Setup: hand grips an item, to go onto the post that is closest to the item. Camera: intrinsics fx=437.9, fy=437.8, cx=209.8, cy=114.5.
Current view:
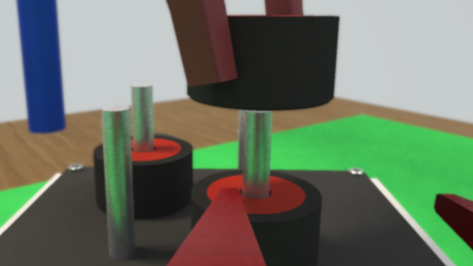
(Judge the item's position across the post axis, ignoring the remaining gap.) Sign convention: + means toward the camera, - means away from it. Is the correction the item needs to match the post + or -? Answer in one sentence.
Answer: The correction is -.
